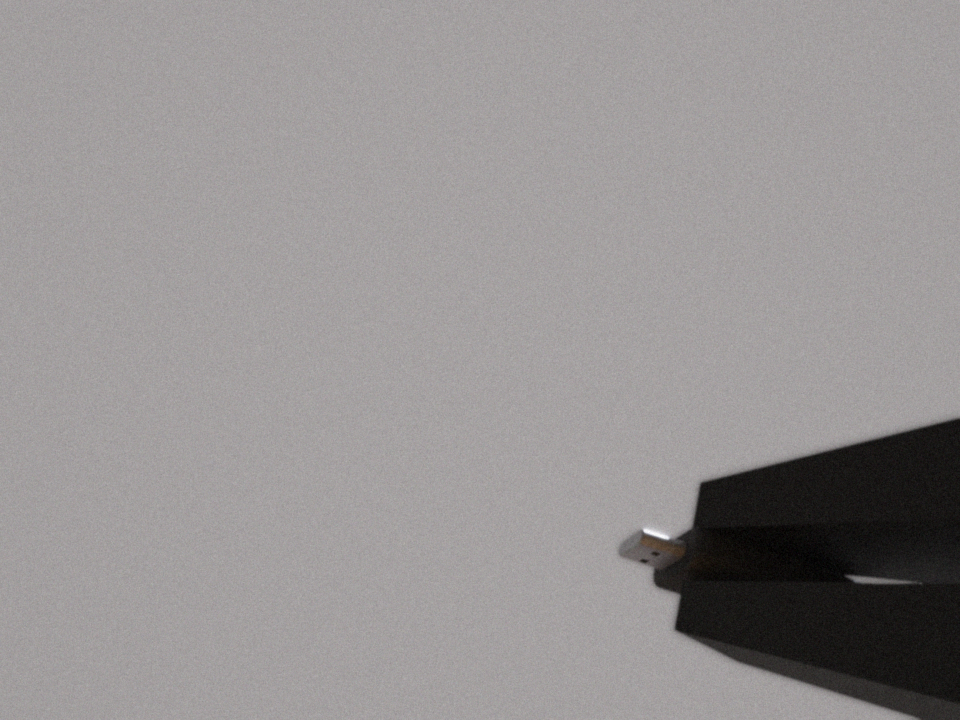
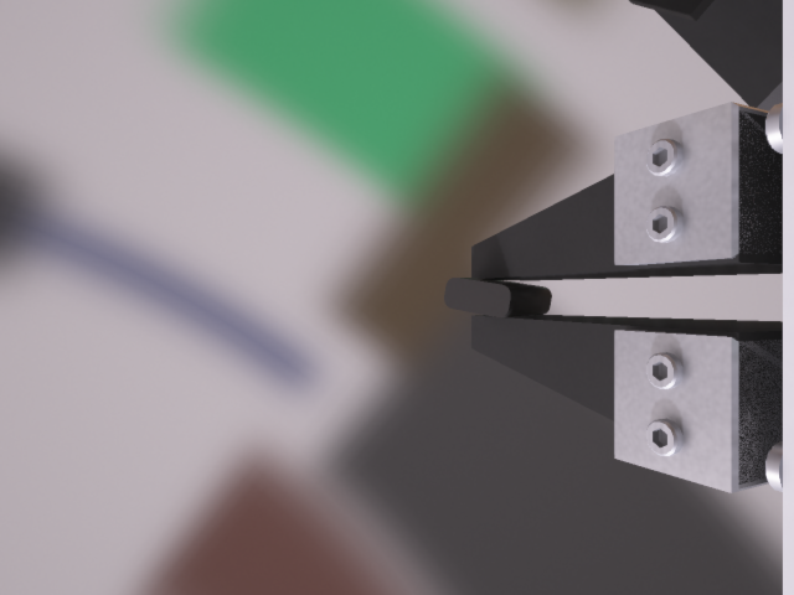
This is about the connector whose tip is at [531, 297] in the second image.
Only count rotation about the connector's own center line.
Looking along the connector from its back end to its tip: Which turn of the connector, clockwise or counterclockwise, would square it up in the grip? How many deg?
9° counterclockwise
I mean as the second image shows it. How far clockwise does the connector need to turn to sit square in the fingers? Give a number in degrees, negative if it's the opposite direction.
-9
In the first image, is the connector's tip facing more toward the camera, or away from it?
Toward
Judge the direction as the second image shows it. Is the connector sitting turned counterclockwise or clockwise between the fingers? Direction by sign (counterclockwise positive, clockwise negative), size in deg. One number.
-9
